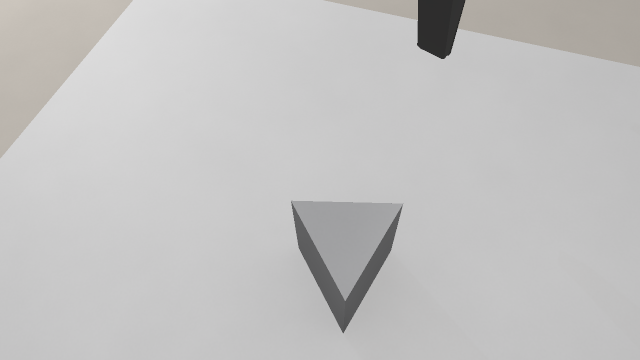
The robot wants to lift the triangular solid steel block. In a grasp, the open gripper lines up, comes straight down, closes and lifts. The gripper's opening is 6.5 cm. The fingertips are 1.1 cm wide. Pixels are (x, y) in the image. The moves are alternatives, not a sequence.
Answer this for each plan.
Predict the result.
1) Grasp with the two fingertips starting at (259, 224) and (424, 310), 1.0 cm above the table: It's held firmly, and lifts cleanly.
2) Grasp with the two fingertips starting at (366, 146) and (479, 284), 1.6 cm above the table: The fingers miss it, and close on air.
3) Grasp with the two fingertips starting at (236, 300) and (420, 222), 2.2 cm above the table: It's held firmly, and lifts cleanly.
